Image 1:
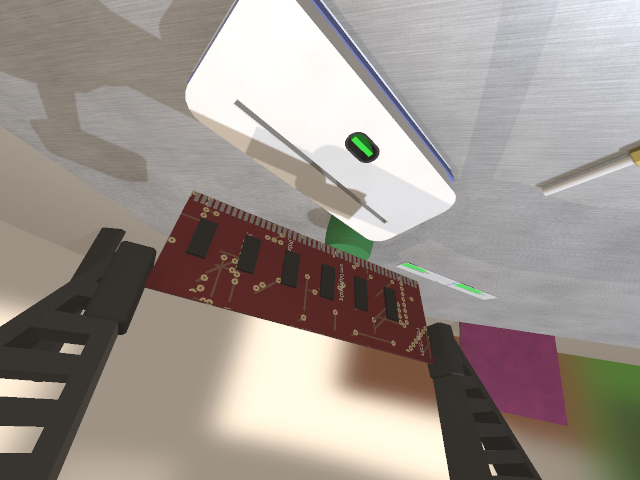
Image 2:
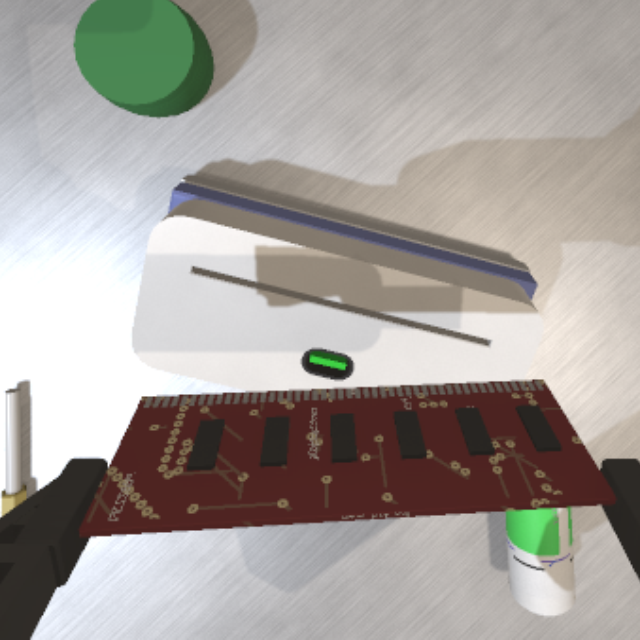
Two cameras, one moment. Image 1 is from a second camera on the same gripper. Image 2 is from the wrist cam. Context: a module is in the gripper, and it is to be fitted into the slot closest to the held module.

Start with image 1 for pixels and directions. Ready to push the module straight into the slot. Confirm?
Not yet. Swing the module's back end 3° to the right and 3° away from the viewer, pivoting on its leading end. Roll it 15° clockwise, as seen from its back end. Move the module 2 mm to the right and 1 mm away from the viewer. Then guide it straight in.
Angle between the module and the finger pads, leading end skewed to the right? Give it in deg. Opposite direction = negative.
4
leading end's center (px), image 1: (322, 244)
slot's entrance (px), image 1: (326, 175)
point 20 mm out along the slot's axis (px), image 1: (326, 206)
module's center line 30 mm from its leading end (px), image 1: (318, 319)
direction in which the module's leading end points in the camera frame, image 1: [0.05, -0.77, 0.63]
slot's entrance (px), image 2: (345, 307)
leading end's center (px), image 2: (348, 390)
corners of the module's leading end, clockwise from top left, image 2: (153, 395), (533, 379), (532, 384), (153, 401)
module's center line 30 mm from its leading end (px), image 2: (356, 497)
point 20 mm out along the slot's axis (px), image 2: (343, 344)
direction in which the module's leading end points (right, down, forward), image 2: [-0.08, -0.30, 0.95]
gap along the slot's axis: 40 mm
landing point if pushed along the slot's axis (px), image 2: (350, 307)
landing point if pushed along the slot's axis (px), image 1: (322, 174)
